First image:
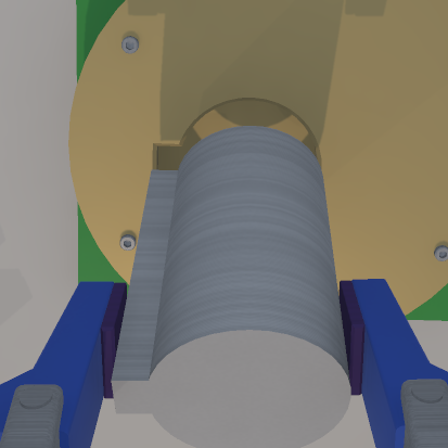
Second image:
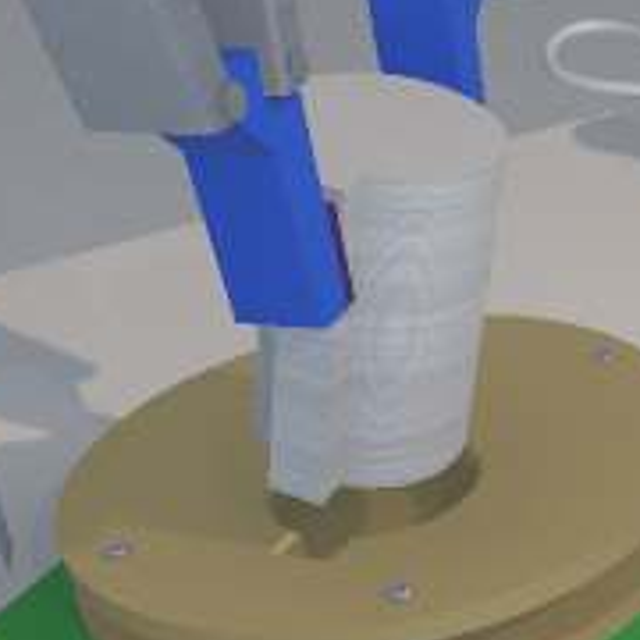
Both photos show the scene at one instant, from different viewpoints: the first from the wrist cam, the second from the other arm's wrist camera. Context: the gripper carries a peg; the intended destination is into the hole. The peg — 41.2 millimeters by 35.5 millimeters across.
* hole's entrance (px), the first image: (248, 168)
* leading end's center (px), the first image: (249, 185)
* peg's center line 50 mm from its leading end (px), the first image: (249, 365)
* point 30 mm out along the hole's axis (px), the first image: (251, 219)
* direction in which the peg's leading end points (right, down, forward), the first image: [-0.01, -0.52, 0.85]
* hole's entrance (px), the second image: (374, 480)
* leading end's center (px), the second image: (362, 423)
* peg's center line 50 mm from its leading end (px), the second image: (386, 162)
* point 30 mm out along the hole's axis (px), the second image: (341, 326)
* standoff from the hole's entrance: 11 mm
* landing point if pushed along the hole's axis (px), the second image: (375, 480)
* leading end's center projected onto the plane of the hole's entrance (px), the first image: (248, 168)

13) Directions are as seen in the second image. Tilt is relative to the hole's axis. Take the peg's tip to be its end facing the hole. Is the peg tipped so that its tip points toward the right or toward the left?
Its tip points toward the left.

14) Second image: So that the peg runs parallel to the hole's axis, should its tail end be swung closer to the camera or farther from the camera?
farther

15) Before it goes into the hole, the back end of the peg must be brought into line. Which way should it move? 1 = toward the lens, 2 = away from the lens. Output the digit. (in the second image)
2

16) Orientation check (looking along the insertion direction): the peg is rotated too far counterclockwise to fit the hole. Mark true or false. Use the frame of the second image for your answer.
True

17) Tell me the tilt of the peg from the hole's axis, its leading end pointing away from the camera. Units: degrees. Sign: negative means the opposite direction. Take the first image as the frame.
-17

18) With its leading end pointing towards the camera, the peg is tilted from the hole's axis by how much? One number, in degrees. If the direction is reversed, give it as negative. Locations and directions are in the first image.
17
